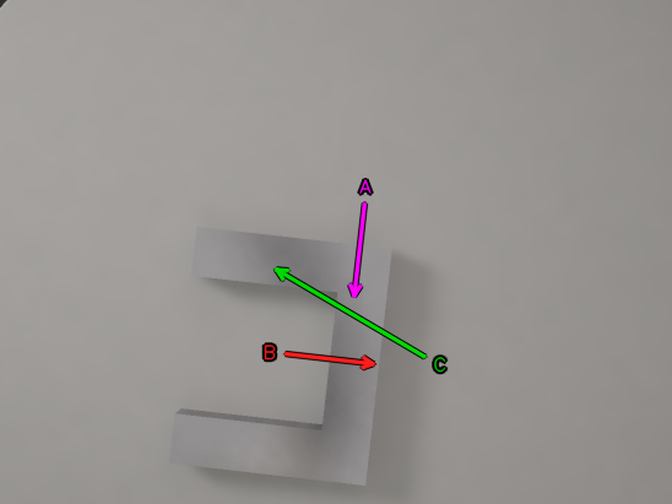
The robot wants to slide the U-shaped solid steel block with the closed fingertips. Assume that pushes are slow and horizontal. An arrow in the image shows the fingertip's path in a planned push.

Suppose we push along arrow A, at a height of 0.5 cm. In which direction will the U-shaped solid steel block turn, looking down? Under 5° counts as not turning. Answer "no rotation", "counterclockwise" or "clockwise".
clockwise
